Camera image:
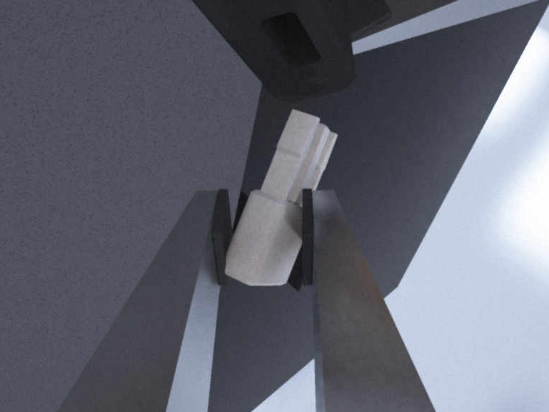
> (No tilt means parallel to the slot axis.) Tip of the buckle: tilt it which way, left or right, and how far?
27° to the left
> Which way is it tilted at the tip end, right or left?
right
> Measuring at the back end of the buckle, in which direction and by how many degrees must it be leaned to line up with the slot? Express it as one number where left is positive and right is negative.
-27°
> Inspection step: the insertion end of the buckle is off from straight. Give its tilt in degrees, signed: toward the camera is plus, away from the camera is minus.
17°
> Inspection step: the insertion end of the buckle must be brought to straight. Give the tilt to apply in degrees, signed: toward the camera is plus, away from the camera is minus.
-17°
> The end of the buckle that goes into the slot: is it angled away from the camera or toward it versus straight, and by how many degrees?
Toward the camera, 17°
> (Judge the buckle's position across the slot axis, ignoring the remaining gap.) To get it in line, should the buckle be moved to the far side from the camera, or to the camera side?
To the camera side, 19.3 mm.
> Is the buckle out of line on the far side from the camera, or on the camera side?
On the far side from the camera, 19.3 mm.
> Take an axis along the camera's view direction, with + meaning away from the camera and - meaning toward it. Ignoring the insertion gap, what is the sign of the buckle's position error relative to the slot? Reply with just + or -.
+
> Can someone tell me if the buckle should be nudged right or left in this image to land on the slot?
It should be nudged left.
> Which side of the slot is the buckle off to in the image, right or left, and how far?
Right, 3.5 mm
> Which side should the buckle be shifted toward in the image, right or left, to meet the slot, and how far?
Left, 3.5 mm
